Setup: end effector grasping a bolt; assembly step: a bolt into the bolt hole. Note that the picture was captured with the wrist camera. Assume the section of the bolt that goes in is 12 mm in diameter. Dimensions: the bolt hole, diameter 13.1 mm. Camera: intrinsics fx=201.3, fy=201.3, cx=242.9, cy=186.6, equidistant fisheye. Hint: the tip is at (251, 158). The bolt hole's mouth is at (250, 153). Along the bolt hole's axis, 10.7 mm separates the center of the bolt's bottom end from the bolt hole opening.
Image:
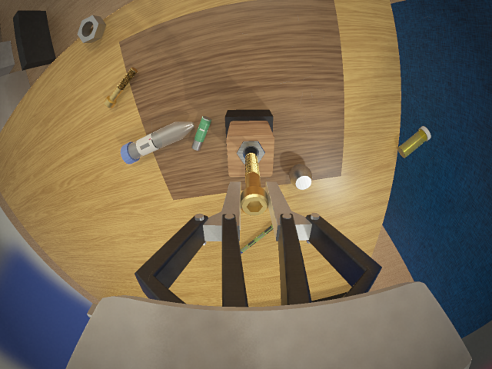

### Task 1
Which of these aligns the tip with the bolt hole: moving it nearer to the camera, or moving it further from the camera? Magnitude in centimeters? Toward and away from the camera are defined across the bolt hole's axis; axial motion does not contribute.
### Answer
0.0 cm
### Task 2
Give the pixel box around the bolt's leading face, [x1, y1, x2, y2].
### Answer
[245, 152, 257, 163]
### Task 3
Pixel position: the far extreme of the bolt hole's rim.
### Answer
(251, 159)
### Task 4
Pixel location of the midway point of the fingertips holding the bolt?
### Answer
(253, 187)
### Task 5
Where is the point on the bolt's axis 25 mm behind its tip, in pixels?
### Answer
(252, 171)
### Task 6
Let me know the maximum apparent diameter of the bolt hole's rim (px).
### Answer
13 px
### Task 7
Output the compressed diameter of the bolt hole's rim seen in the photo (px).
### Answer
12 px
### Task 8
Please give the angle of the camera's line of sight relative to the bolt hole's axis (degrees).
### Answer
25°
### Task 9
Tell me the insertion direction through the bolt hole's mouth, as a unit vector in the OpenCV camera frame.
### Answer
[0.00, -0.56, 0.83]
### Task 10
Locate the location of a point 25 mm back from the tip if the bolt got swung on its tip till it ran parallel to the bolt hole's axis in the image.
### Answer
(252, 171)
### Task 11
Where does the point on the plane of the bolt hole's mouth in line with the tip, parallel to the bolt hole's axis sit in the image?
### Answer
(250, 153)
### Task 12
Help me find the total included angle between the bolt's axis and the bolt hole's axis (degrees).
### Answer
0°
